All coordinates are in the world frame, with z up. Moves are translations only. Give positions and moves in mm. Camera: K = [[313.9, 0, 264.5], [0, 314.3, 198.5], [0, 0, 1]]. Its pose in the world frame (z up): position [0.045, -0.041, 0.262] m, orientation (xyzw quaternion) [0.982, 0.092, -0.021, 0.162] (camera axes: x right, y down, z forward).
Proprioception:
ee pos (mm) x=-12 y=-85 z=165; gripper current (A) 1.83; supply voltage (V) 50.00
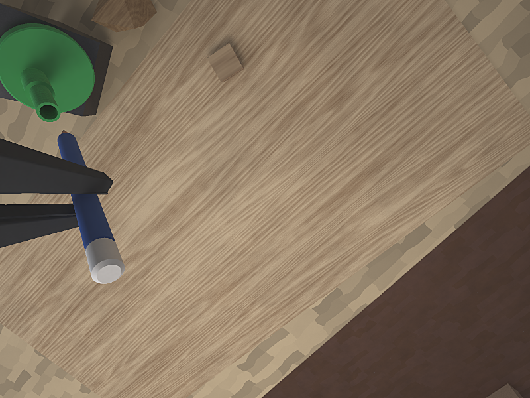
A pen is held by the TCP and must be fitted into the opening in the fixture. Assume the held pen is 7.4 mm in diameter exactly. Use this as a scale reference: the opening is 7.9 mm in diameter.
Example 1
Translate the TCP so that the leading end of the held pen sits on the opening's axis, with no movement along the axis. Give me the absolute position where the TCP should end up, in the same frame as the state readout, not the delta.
x=-14 y=-84 z=167
